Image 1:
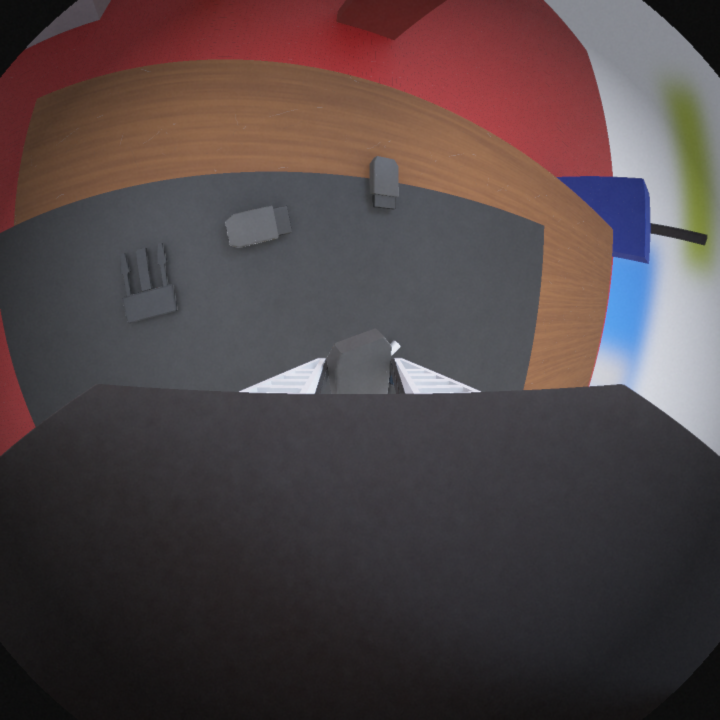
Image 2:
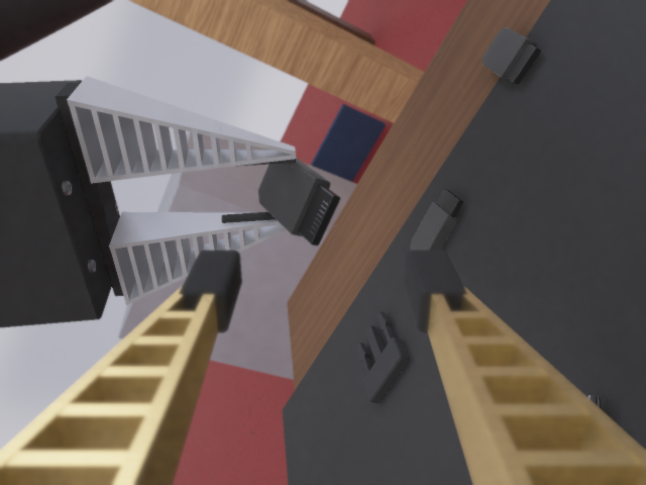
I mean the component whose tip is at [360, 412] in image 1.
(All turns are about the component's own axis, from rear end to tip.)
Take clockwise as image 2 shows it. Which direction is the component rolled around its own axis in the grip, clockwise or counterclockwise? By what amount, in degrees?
29 degrees clockwise

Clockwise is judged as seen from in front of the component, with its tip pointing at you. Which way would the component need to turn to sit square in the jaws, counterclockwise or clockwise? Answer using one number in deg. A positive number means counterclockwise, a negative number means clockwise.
29
